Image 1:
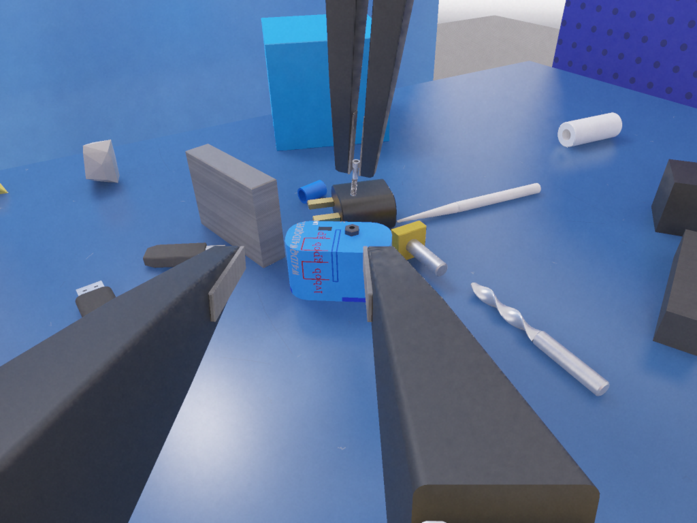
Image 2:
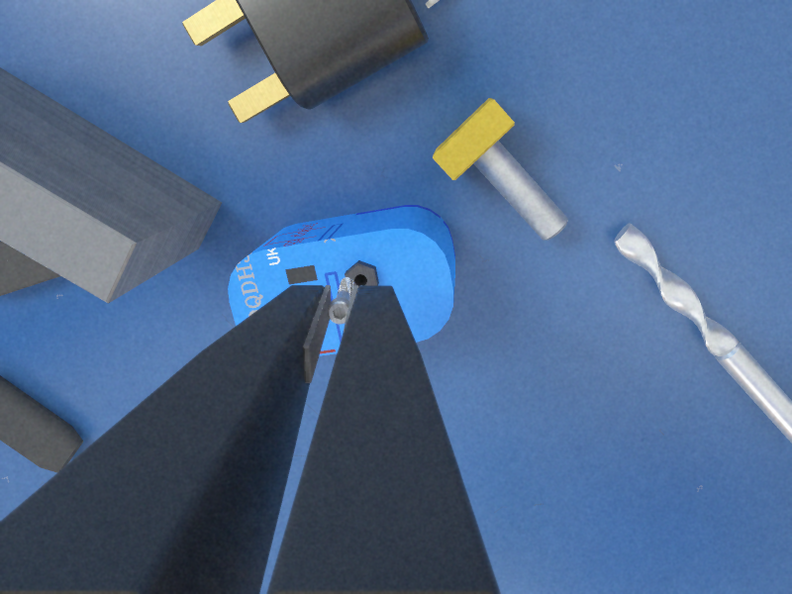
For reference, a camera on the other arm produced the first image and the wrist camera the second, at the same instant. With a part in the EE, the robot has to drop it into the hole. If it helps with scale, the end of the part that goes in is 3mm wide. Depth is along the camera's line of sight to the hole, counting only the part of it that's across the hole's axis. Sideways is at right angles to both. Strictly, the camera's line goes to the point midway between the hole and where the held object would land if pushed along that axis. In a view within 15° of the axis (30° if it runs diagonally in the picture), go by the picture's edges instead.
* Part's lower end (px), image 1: [353, 194]
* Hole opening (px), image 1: [351, 227]
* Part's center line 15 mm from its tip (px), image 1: [355, 169]
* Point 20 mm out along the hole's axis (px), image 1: [351, 195]
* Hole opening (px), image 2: [360, 280]
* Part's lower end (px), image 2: [347, 283]
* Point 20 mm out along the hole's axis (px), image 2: [346, 306]
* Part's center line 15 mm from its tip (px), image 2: [341, 305]
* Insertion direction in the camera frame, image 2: [0.10, -0.32, 0.94]
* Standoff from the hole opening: 1.8 cm
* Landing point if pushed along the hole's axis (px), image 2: [359, 262]
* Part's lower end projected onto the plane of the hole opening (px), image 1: [353, 223]

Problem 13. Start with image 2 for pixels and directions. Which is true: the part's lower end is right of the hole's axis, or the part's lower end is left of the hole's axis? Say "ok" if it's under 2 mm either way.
Left

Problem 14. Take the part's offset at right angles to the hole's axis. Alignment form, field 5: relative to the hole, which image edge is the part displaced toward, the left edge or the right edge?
Left edge

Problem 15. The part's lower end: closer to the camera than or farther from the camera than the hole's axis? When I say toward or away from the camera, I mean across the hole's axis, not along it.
Closer

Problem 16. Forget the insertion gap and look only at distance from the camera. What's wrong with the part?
Too close to the camera.
